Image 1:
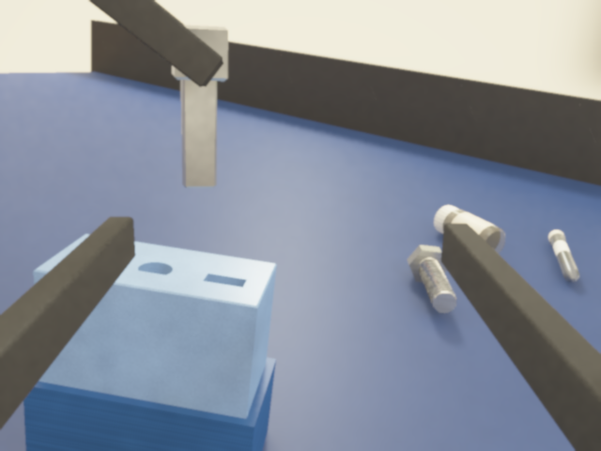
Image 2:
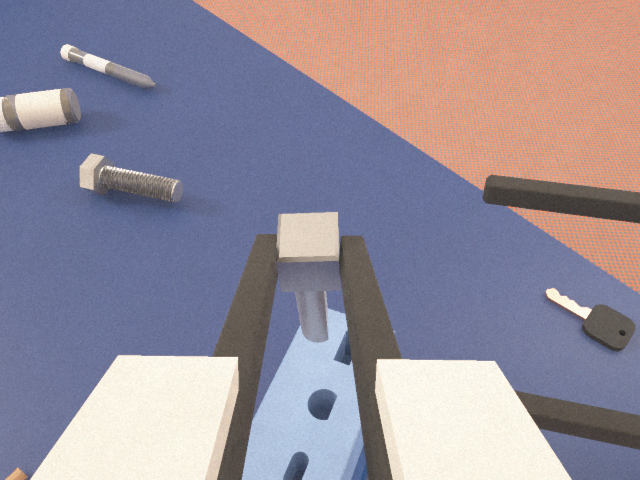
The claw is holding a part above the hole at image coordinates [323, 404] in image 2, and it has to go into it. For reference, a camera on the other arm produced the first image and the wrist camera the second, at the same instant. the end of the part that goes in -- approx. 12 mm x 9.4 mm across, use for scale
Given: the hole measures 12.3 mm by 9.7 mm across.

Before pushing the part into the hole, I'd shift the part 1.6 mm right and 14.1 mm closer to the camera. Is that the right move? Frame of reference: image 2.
No. Tilt the part's rear end 3° right and 3° farther from the camera, pivoting on its lower end. Twist it 22° clockwise, as seen from its rear end. Then make that move, and guide it straight in.
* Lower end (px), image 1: (199, 186)
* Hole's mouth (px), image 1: (155, 269)
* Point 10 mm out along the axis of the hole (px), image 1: (156, 243)
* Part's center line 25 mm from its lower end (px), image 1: (199, 114)
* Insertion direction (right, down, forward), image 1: [-0.11, 0.94, 0.33]
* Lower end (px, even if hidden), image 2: (318, 328)
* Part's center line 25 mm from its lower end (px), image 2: (314, 289)
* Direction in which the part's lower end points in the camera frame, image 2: [0.05, 0.60, 0.80]
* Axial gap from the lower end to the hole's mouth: 31.2 mm
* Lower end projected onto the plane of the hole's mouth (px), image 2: (319, 369)
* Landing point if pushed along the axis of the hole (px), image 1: (194, 267)
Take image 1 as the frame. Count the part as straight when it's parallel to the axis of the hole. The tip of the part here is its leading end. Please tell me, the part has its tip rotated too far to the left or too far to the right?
Too far to the right.
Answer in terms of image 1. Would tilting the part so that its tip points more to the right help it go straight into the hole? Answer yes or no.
no
